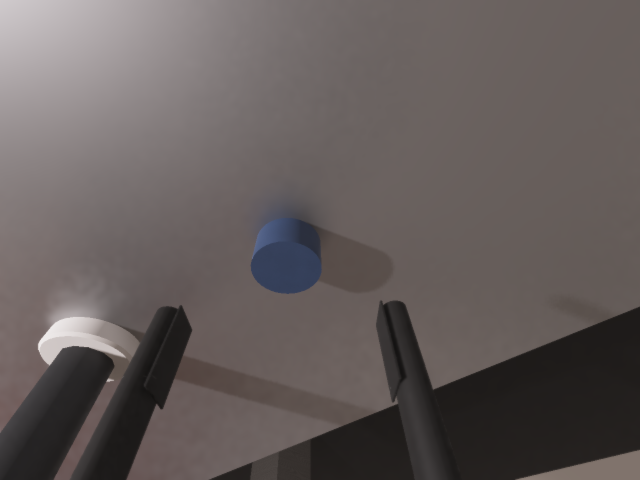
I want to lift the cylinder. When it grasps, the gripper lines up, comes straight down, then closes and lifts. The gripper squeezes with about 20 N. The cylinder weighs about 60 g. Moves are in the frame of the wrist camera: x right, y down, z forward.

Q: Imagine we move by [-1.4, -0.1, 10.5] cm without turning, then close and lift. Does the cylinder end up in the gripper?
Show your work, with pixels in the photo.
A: Open fingertips: [231, 280] and [330, 277]
Their height above the table: 3.9 cm
Way in: clear.
Between the pads: nothing. They close 0.8 cm short of it.
Answer: No.
